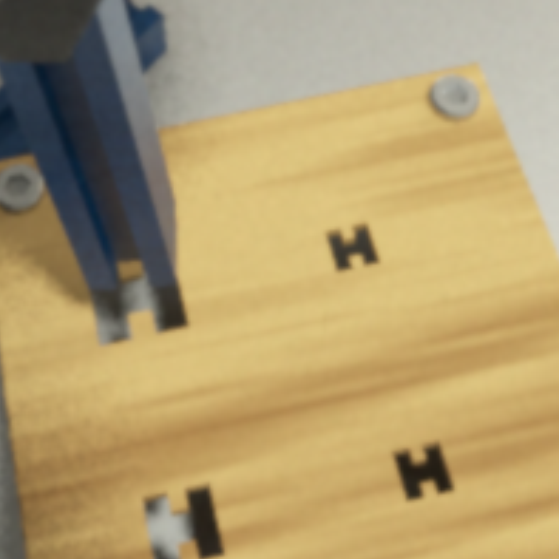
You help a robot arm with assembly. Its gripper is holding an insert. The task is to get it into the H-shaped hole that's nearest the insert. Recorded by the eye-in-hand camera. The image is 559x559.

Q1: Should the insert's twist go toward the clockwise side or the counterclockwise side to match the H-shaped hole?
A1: counterclockwise

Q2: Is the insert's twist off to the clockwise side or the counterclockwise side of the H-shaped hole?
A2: clockwise

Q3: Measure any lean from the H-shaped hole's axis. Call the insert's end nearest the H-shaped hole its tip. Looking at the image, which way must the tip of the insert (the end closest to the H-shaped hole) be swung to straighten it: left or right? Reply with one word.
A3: left

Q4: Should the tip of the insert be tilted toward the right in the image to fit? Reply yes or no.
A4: no

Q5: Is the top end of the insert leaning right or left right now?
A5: Left

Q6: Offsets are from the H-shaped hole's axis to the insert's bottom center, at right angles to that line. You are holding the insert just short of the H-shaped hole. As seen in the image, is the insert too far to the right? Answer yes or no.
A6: Yes

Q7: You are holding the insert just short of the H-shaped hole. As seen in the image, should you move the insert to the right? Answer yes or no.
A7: No

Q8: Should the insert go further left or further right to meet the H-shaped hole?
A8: left
